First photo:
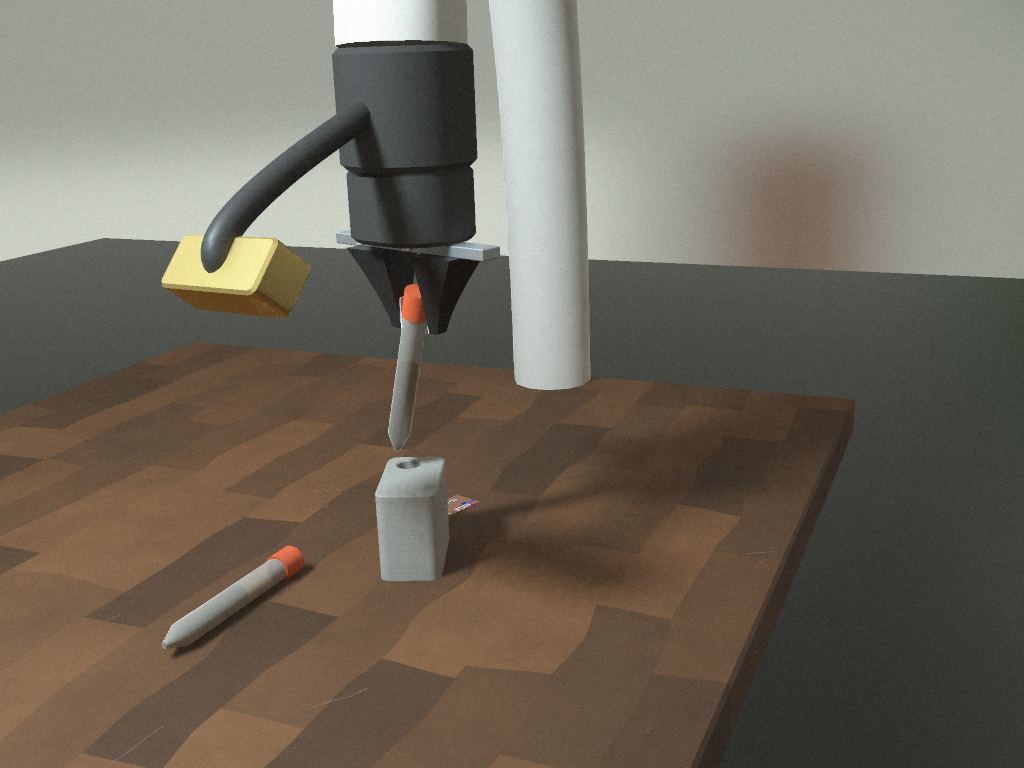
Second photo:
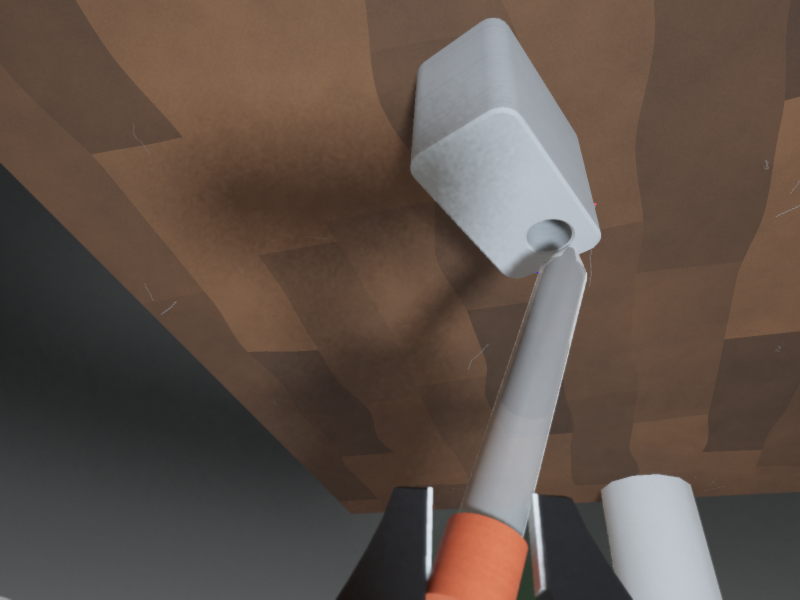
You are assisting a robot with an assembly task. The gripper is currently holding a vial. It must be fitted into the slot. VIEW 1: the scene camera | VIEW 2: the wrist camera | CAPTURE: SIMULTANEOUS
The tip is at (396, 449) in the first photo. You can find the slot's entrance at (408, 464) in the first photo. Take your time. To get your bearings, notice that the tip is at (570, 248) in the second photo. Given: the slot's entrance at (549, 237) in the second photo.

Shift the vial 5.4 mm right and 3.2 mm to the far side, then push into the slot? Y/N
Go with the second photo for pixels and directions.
No. That move goes the wrong way. Tilt the vial's back end 16° right and 10° to the far side, pivoting on its tip. Shift the vial 5.4 mm left and 3.2 mm to the far side. Then push it straight in.

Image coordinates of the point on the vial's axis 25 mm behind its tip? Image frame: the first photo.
(401, 414)

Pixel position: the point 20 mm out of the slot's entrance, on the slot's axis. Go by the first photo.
(406, 431)

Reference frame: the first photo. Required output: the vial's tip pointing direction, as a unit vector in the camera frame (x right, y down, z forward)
[-0.17, 0.84, 0.52]

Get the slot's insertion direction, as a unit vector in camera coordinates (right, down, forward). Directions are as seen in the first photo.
[0.03, 0.96, 0.29]

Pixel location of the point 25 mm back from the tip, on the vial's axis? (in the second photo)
(553, 306)

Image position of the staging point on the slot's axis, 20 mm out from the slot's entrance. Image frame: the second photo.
(557, 286)

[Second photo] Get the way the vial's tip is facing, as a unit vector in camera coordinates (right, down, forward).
[0.37, -0.67, 0.65]

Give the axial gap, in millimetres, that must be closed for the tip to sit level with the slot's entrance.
9.5 mm

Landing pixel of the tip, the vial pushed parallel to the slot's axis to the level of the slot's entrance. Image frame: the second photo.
(566, 226)

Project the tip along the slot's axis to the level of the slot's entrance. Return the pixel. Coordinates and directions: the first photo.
(397, 465)
